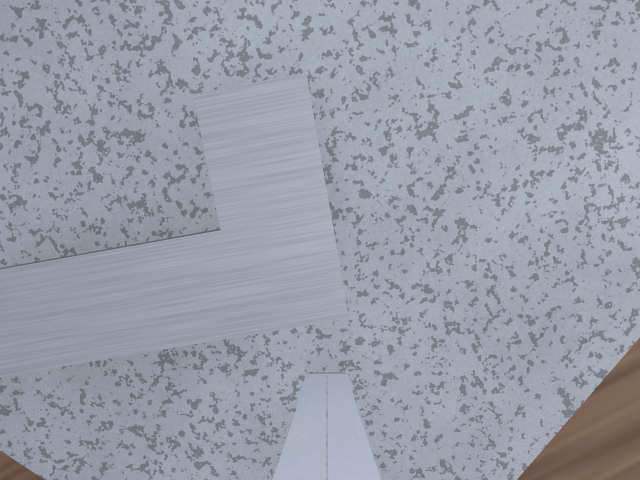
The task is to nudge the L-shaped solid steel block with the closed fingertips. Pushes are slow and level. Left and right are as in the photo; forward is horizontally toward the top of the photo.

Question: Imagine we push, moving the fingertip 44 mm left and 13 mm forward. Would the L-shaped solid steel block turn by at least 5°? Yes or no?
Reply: Yes

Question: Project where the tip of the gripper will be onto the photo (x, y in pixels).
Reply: (146, 328)

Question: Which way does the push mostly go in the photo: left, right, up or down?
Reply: left

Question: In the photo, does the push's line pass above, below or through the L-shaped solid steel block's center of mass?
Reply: Below it
